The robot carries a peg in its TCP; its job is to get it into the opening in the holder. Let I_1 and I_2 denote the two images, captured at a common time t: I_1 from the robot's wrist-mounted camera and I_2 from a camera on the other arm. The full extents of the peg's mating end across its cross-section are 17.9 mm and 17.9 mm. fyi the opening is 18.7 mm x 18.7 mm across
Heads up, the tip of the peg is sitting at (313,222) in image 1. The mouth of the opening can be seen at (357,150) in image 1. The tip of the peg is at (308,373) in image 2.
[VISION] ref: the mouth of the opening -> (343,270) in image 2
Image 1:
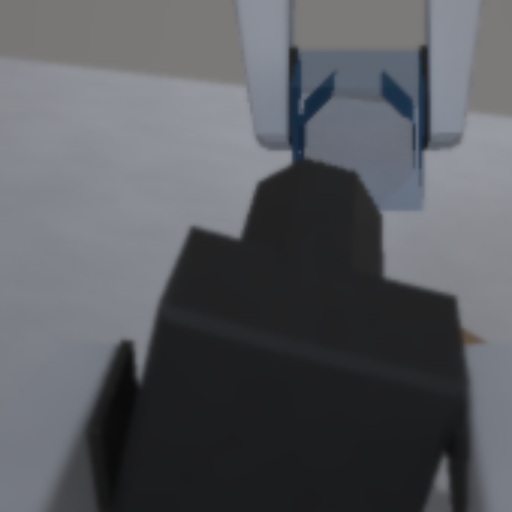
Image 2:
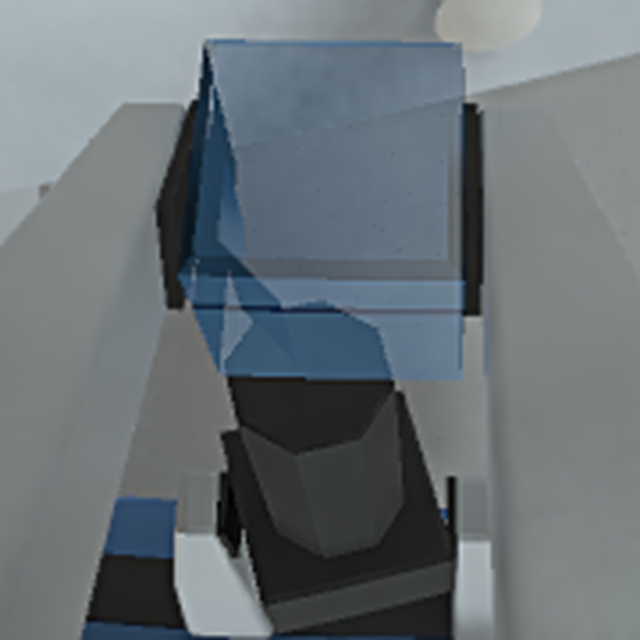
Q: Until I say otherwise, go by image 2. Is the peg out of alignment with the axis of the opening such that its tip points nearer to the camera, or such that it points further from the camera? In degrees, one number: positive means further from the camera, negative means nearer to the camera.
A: +3
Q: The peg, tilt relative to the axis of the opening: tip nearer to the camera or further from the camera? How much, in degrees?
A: Further, 3°
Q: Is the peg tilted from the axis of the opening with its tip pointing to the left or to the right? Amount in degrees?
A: Right, 1°
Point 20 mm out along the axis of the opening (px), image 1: (355,196)
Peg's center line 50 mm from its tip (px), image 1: (288,393)
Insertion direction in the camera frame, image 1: [-0.02, -0.28, 0.96]
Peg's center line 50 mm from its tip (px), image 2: (336,502)
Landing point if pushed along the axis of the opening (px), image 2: (281,269)
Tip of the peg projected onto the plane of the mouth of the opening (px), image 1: (322,150)
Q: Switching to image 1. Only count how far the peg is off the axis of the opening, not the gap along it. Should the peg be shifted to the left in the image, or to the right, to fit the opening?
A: It should be shifted to the right.
